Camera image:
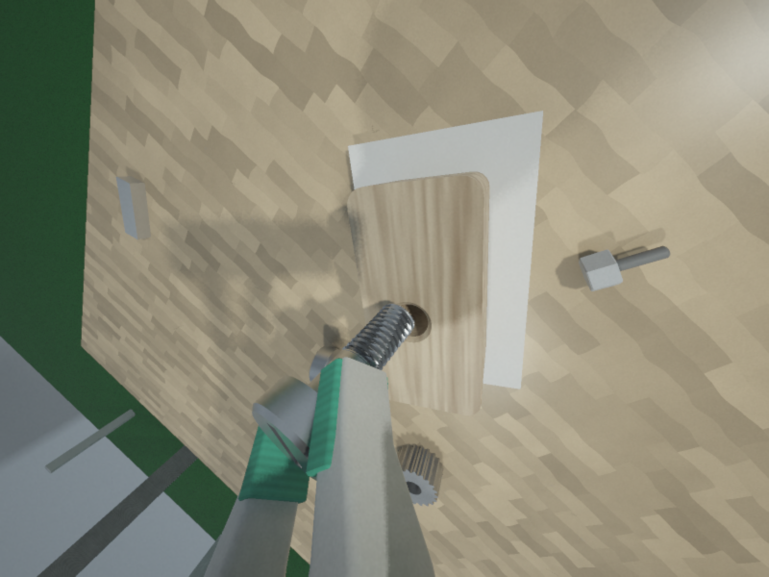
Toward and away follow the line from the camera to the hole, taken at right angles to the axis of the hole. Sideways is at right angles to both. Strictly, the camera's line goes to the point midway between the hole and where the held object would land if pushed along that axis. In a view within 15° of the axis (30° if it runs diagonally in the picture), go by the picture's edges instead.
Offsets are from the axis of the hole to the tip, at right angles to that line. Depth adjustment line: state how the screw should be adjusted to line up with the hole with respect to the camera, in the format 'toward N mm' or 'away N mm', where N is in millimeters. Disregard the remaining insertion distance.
away 4 mm
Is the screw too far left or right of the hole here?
left
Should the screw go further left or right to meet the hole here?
right
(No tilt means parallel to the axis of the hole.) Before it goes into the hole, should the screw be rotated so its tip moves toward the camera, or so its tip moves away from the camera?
It should be rotated so its tip moves away from the camera.
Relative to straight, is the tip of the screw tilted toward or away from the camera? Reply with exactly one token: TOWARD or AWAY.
TOWARD
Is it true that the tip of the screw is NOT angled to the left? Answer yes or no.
yes
